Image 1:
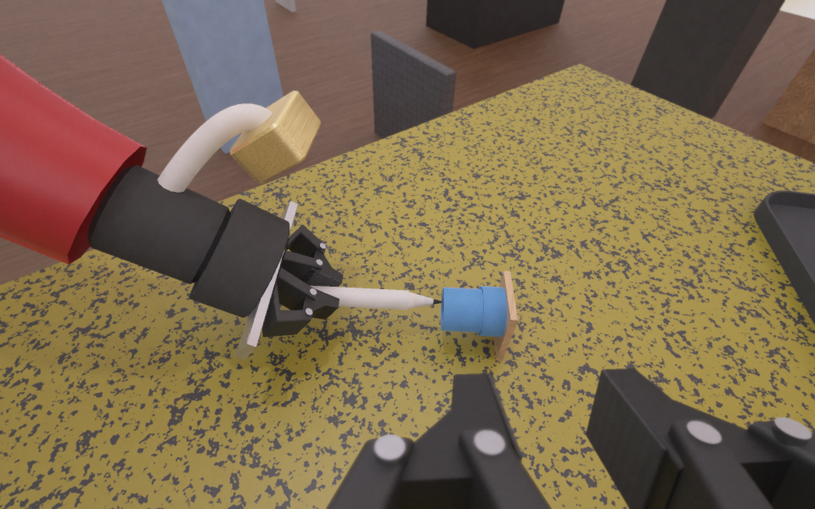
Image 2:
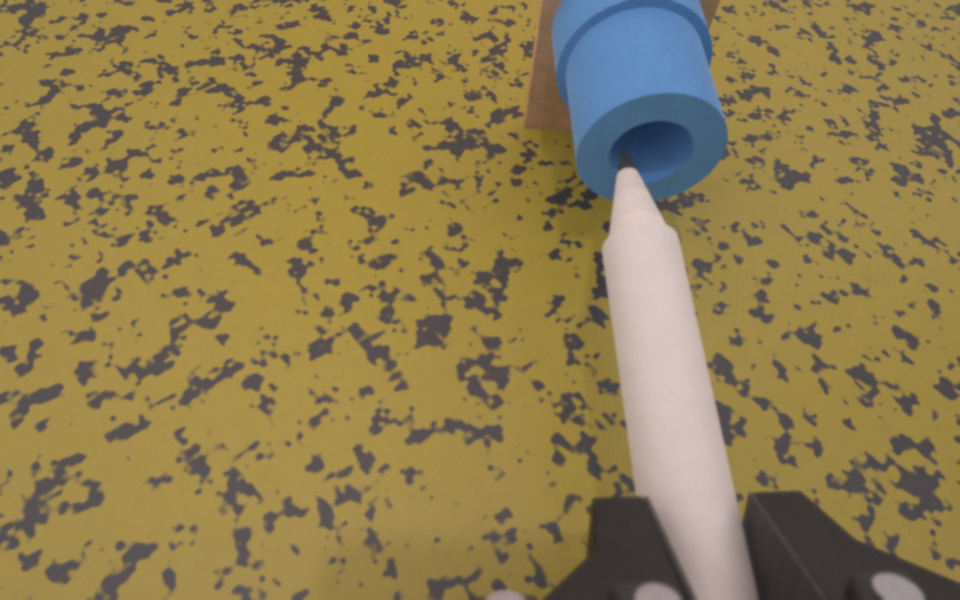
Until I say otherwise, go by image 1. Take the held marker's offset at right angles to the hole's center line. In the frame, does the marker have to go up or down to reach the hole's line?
It has to go down in the frame.
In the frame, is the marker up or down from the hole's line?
It's up from the line in the frame.
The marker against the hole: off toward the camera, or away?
away
